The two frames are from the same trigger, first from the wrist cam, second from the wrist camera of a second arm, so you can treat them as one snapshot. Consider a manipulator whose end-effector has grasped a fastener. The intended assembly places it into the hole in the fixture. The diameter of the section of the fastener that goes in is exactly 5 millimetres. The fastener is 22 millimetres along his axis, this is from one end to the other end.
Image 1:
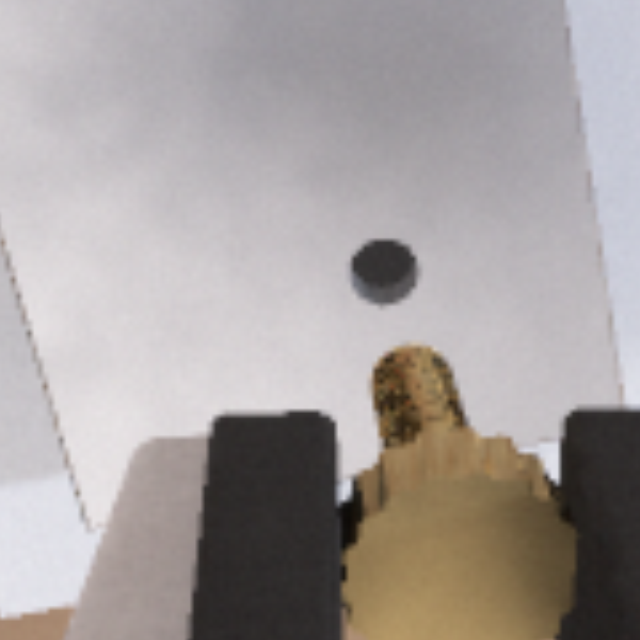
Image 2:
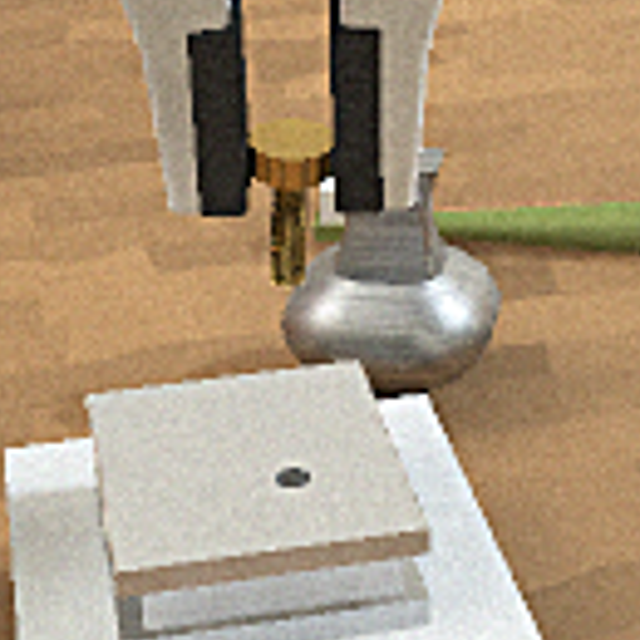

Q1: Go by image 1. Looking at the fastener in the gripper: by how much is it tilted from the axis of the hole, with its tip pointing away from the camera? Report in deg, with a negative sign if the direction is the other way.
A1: -6
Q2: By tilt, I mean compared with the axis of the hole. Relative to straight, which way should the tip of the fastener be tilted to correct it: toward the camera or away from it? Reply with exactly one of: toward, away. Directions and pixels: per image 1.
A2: away
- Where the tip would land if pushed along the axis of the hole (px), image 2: (297, 466)
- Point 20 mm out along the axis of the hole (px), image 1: (393, 364)
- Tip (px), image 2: (287, 278)
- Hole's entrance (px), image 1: (383, 272)
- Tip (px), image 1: (410, 380)
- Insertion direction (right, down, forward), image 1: [-0.02, -0.43, 0.90]
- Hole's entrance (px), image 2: (292, 478)
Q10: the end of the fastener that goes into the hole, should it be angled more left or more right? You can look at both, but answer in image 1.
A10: right
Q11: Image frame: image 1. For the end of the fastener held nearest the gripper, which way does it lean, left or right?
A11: right
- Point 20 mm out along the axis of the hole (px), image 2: (286, 358)
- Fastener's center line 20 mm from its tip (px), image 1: (456, 556)
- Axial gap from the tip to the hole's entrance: 3.1 cm
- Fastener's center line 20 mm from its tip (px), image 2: (291, 152)
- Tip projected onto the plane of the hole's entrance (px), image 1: (392, 232)
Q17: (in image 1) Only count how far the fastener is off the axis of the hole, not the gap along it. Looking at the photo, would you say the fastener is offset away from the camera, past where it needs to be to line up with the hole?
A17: No
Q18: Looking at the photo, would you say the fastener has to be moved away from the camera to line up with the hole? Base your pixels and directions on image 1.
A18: Yes
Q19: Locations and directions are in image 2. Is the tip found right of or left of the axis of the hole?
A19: Right
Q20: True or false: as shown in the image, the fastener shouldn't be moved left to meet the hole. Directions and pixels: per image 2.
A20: False
